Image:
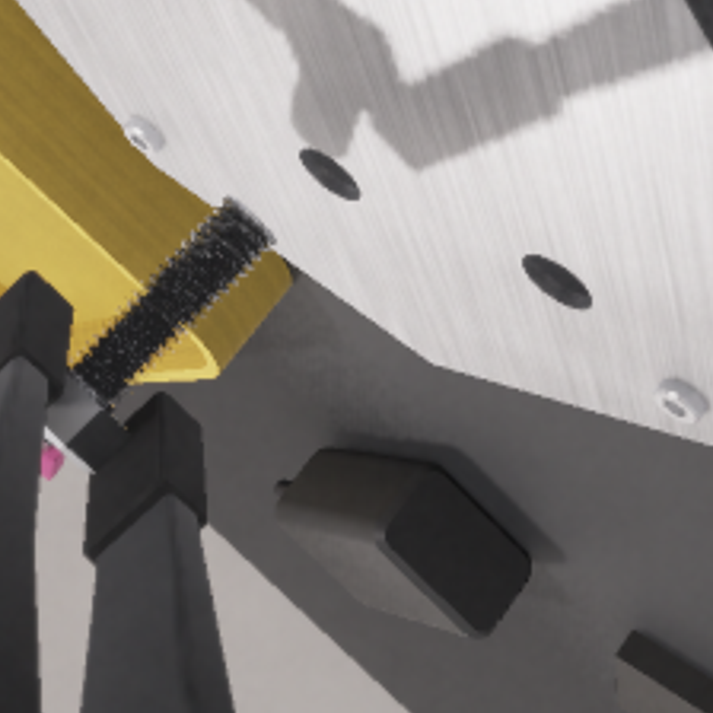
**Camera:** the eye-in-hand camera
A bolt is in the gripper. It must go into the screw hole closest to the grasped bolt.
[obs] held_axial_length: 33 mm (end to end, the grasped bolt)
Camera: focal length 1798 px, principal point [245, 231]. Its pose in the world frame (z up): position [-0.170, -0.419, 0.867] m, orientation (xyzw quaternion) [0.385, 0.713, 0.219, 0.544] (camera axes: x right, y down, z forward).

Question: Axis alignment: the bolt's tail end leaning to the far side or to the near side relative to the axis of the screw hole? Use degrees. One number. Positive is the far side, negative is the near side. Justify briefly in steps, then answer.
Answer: If it were straight, the bolt would be seen about 71° from end-on
It's seen about 83° from end-on
Its tail end leans 83 - 71 = 12° to the far side, so its tip points to the near side
Final answer: +12

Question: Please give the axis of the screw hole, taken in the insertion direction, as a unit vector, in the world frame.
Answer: [0.00, 0.00, -1.00]

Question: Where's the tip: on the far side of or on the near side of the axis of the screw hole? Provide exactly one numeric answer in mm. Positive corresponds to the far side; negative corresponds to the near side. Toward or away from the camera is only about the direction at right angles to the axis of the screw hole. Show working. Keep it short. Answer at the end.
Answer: Tip at [252, 217], screw hole at [329, 174]
Gap along the axis ≈ 9.3 mm
Pushed straight in, it lands at [302, 157]
Its miss has a component of 3.9 px to the far side
Scale that way ≈ 3.24 px/mm
Offset = 3.9 / 3.24 = 1.2 mm
Final answer: +1.2

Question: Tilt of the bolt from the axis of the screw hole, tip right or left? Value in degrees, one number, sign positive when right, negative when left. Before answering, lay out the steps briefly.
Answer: Tip at [252, 217]
30 mm back along its center line: [62, 414]
If it were straight, that would be at [80, 425]
The difference has a component of 21.5 px left
At about 9.34 px/mm, that's 21.5 / 9.34 = 2.3 mm
Its tail end leans asin(2.3 / 30) = 4° that way, so its tip points right
Final answer: +4

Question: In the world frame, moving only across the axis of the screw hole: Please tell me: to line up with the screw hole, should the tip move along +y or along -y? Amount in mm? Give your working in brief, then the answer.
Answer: Move right ≈ 3.6 mm, along [0.10, 0.99, 0.00]
Move to the far side ≈ -1.2 mm, along [0.99, -0.10, 0.00]
y: 3.6 × 0.99 + -1.2 × -0.1 = 3.7 mm
Final answer: +y, 3.7 mm

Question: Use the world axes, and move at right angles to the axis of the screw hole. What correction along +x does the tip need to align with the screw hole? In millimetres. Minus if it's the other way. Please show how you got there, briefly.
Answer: Move right ≈ 3.6 mm, along [0.10, 0.99, 0.00]
Move to the far side ≈ -1.2 mm, along [0.99, -0.10, 0.00]
x: 3.6 × 0.1 + -1.2 × 0.99 = -0.8 mm
Final answer: -0.8
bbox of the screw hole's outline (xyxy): [299, 148, 360, 201]
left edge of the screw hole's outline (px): [300, 150]
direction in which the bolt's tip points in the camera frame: [0.69, -0.71, 0.11]
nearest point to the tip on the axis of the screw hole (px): [280, 235]
